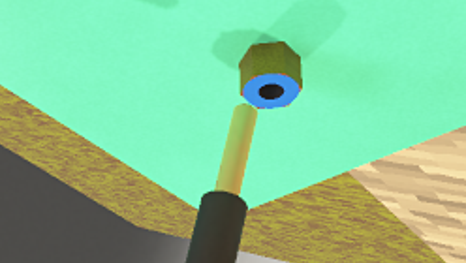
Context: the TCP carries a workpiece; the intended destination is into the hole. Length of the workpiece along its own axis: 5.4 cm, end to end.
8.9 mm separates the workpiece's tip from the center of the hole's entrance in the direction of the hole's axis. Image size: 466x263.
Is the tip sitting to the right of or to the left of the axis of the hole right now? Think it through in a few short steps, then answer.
Tip at x=246, y=108, hole at x=271, y=91
Gap along the axis ≈ 8.9 mm
Pushed straight in, it lands at x=245, y=64
Its miss has a component of 25.0 px to the left
Scale that way ≈ 5.97 px/mm
Offset = 25.0 / 5.97 = 4.2 mm
=> left

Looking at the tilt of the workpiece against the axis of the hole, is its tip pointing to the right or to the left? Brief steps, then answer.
Tip at x=246, y=108
20 mm back along its center line: x=221, y=214
If it were straight, that would be at x=249, y=217
The difference has a component of 28.1 px to the left
At about 6.64 px/mm, that's 28.1 / 6.64 = 4.2 mm
Its tail end leans asin(4.2 / 20) = 12° that way, so its tip points to the right
=> right

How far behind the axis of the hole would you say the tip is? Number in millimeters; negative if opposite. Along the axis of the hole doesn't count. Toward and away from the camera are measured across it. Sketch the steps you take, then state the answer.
Tip at x=246, y=108, hole at x=271, y=91
Gap along the axis ≈ 8.9 mm
Pushed straight in, it lands at x=245, y=64
Its miss has a component of 28.1 px toward the viewer
Scale that way ≈ 3.72 px/mm
Offset = 28.1 / 3.72 = 7.6 mm
=> -7.6

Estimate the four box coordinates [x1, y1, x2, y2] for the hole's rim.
[257, 83, 284, 99]

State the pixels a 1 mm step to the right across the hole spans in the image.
5.9

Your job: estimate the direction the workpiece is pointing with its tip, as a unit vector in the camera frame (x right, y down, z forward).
[0.21, -0.87, 0.45]

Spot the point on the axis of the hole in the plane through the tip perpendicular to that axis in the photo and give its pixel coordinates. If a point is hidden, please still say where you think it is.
x=273, y=134
